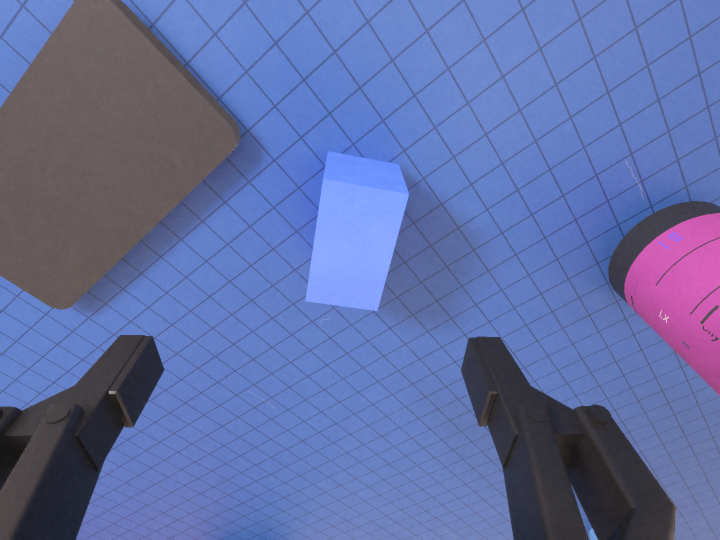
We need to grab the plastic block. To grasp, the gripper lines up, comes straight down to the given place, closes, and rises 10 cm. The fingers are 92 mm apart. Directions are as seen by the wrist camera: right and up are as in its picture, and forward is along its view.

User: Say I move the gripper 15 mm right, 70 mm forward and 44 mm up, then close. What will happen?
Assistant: It's held firmly, and lifts cleanly.

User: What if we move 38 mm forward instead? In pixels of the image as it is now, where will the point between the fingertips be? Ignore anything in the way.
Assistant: [325, 332]

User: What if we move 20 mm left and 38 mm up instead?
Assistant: [248, 226]
